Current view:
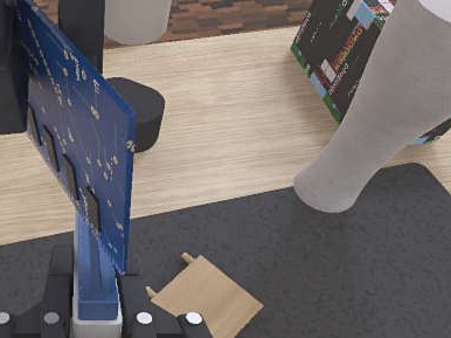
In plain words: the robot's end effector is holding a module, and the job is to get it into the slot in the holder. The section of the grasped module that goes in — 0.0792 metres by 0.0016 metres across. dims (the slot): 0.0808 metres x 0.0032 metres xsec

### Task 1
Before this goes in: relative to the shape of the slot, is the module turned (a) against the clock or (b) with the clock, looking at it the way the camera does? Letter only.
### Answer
a
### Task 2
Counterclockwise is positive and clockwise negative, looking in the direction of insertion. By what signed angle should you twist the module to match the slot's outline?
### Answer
-26°
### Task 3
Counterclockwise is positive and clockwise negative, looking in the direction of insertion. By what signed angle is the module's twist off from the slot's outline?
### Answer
+26°
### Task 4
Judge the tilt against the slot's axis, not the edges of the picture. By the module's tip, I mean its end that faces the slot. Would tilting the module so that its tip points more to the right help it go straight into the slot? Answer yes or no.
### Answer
no
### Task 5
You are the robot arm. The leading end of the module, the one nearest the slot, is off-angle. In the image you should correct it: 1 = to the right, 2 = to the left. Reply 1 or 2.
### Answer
2
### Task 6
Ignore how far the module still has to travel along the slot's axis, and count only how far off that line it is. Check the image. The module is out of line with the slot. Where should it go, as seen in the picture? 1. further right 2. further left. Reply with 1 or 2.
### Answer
1
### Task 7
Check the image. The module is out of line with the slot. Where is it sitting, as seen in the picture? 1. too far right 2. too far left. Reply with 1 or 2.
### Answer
2
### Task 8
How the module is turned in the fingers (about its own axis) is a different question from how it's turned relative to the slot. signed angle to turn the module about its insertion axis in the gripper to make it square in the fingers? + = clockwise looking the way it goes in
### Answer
+26°
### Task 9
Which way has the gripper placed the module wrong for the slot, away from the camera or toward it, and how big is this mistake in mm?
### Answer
Toward the camera, 3.3 mm.
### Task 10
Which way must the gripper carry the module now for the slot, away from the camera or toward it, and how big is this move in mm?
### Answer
Away from the camera, 3.3 mm.
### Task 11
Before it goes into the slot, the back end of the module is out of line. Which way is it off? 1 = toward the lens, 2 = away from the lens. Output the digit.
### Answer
1
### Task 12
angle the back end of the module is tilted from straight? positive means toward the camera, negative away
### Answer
+30°
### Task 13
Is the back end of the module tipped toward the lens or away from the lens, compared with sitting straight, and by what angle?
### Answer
Toward the lens, 30°
